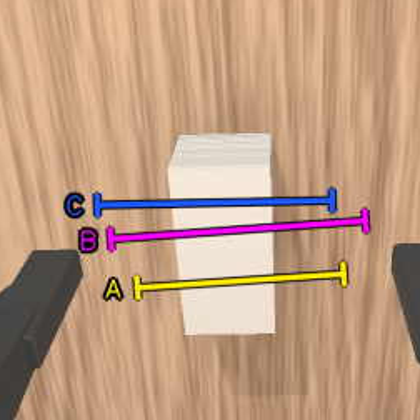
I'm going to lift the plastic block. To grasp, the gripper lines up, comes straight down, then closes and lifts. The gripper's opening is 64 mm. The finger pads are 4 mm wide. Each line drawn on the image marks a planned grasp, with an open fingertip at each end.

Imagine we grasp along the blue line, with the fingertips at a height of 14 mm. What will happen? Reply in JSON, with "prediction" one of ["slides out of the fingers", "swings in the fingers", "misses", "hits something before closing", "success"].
{"prediction": "success"}
